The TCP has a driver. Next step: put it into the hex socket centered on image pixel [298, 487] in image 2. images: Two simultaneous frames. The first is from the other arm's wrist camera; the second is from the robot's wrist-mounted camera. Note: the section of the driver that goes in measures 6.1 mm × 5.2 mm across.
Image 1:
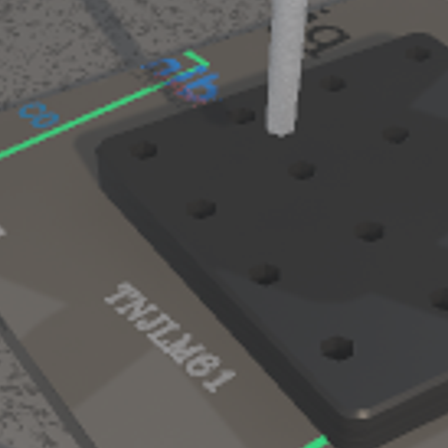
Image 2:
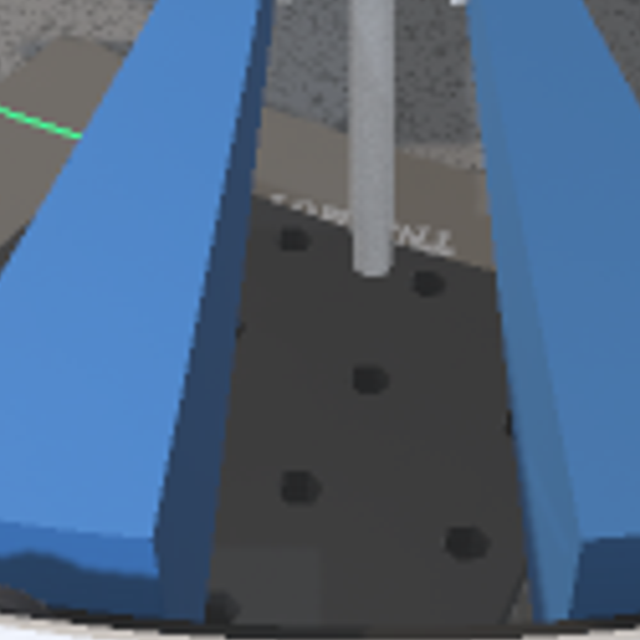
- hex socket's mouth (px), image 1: (395, 134)
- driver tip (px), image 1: (280, 127)
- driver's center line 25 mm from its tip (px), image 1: (288, 21)
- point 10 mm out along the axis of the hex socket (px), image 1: (399, 95)
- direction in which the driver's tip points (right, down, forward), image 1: [-0.04, 0.69, 0.72]
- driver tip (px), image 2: (372, 266)
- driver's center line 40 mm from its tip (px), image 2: (372, 62)
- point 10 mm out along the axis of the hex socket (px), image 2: (302, 449)
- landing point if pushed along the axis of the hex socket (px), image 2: (363, 334)
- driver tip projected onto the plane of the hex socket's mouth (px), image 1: (278, 195)
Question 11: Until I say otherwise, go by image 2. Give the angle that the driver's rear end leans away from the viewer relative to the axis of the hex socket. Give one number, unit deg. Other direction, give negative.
2
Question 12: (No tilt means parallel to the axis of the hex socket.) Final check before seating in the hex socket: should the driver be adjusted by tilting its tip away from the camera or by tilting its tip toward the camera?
It should be adjusted by tilting its tip 2° away from the camera.
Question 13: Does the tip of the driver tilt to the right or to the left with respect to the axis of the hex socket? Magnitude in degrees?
right, 5°
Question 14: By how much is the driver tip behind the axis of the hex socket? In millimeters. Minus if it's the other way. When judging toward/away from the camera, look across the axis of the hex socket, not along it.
33
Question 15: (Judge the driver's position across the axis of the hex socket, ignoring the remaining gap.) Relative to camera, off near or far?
Far
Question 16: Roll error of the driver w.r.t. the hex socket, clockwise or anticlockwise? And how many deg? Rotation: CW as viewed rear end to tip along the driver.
Unclear from this view: somewhere between 24° clockwise and 14° anticlockwise. A closer look or another angle would help.
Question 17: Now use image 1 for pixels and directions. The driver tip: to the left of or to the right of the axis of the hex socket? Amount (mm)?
left, 24 mm
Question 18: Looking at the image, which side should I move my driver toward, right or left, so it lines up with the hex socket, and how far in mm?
Right, 24 mm
